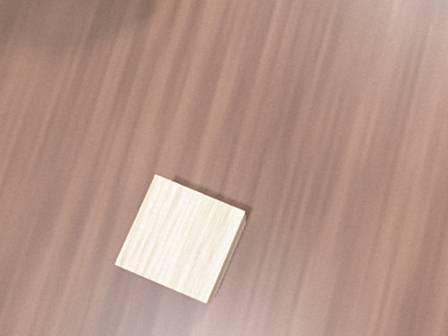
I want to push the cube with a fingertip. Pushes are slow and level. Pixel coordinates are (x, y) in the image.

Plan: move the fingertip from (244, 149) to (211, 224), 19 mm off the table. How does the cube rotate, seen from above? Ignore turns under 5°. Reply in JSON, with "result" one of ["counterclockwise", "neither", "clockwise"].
{"result": "clockwise"}

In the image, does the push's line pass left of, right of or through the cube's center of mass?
Right of it

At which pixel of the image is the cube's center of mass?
(185, 242)
